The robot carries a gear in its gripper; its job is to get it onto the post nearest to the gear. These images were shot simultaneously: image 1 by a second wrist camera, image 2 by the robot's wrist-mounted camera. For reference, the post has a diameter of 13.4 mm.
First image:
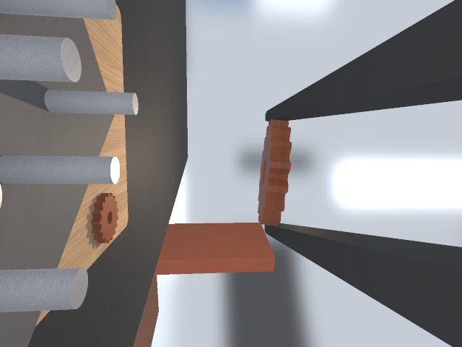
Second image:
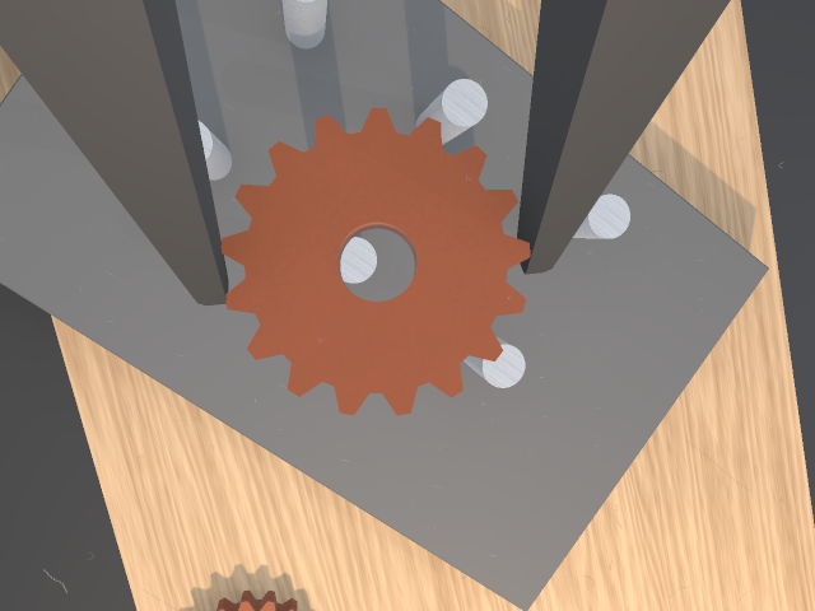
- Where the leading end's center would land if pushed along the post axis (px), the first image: [113, 170]
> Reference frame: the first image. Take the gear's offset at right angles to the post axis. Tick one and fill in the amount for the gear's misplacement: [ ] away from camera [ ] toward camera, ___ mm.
Toward camera, 2.0 mm
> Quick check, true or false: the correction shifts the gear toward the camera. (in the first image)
False
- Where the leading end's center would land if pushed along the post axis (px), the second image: [352, 253]
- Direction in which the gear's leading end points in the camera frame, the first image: [-0.99, -0.10, 0.04]
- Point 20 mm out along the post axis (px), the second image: [358, 263]
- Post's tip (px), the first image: [115, 170]
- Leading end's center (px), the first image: [264, 171]
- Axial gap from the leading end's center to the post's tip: 74.0 mm
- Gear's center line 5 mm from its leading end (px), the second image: [377, 263]
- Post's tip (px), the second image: [353, 260]
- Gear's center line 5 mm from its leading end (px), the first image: [273, 172]
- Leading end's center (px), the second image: [377, 265]
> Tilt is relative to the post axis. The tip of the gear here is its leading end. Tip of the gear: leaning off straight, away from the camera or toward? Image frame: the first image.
Away
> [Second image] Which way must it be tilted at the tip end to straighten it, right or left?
left
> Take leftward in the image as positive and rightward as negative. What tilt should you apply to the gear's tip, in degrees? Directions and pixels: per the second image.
6°
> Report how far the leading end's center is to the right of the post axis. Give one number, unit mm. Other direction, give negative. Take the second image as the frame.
-0.3
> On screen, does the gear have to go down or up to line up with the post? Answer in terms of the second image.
Down
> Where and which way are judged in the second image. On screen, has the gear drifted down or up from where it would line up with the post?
Up
